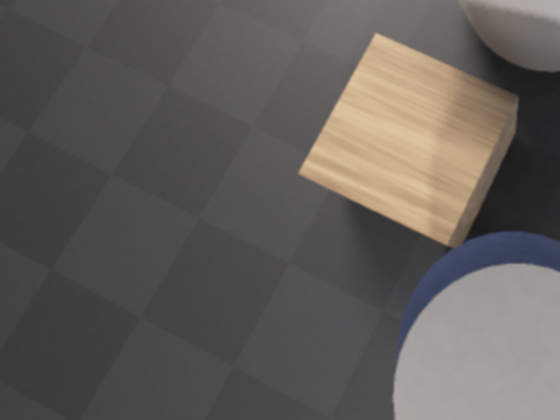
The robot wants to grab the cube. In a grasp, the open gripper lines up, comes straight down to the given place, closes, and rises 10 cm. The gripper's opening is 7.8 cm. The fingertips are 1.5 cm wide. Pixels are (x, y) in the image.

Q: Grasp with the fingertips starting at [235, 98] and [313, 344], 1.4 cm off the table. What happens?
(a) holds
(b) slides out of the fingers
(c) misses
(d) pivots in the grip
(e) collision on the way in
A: c
